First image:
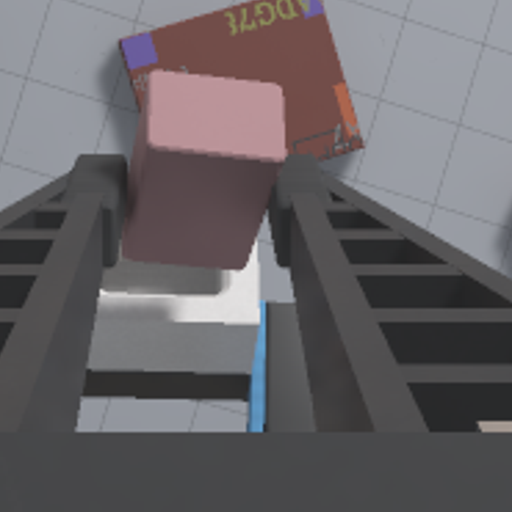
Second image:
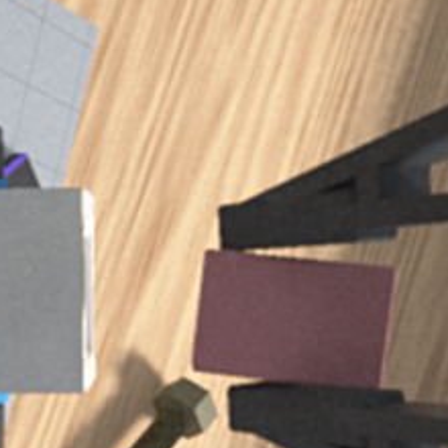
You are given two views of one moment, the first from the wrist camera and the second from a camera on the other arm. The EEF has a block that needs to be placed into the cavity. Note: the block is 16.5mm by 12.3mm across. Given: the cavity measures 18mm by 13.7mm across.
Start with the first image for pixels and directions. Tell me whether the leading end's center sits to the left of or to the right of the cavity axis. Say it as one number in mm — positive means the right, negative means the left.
2.9

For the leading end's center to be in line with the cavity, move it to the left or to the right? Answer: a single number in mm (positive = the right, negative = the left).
-2.9
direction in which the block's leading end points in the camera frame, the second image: [-0.98, -0.11, 0.17]

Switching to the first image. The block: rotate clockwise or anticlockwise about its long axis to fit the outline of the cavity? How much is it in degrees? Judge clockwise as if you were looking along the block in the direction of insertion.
0°
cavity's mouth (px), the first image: (161, 251)

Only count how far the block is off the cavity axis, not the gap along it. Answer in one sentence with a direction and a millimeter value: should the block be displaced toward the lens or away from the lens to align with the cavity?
It should be displaced 6.6 mm away from the lens.

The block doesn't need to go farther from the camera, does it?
Yes, it does.
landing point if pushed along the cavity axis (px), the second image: (86, 309)
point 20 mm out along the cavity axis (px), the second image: (231, 287)
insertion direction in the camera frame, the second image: [-0.98, 0.00, 0.18]
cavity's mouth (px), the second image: (88, 289)
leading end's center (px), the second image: (198, 308)
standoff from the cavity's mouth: 15.3 mm

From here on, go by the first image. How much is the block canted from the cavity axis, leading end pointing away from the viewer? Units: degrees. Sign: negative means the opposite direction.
0
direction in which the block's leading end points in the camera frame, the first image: [-0.17, 0.60, 0.78]
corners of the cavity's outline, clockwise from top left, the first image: (101, 210), (223, 214), (224, 292), (97, 289)
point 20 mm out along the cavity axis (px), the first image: (165, 166)
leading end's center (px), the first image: (184, 228)
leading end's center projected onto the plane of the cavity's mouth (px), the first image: (179, 290)

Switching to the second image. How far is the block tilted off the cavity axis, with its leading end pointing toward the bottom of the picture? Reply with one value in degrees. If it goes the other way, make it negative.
-7

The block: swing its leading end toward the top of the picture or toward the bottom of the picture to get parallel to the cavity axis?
down
